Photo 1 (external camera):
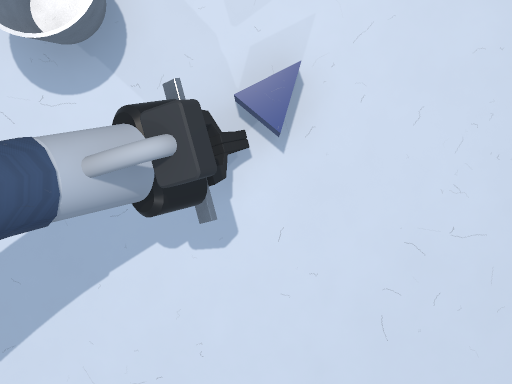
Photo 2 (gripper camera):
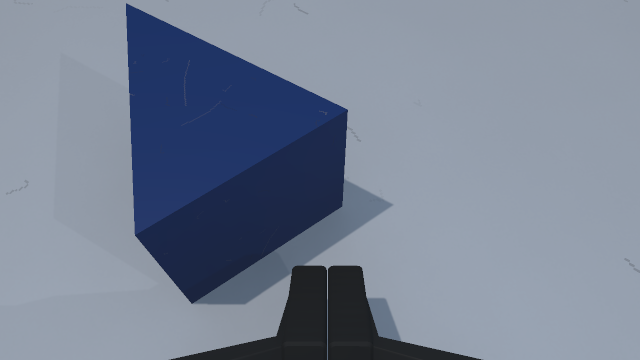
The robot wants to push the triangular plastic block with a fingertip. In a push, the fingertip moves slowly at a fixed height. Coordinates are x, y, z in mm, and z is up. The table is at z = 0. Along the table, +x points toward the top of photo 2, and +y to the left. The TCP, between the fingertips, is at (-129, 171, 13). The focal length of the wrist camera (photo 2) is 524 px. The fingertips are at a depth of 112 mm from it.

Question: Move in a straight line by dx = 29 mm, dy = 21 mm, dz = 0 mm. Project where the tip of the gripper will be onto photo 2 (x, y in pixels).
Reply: (240, 200)

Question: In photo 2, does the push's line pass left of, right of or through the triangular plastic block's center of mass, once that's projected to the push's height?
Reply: Through it

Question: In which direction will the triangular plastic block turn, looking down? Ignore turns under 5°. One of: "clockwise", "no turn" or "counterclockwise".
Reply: no turn

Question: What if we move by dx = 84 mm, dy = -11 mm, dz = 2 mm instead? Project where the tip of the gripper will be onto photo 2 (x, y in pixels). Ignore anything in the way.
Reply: (365, 22)

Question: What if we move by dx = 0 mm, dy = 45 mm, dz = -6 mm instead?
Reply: (127, 326)

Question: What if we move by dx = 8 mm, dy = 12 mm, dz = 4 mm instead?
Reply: (270, 277)

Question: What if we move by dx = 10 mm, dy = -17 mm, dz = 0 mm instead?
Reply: (401, 273)
